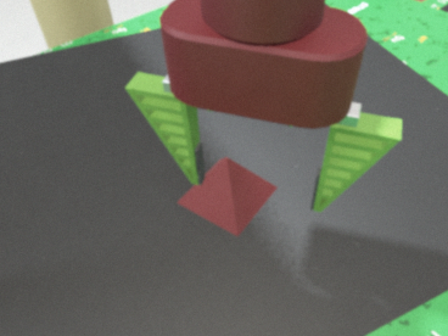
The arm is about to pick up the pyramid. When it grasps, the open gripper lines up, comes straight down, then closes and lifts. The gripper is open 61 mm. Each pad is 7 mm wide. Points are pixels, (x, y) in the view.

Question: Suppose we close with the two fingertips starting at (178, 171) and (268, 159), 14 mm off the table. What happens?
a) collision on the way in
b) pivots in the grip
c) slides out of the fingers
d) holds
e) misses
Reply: c
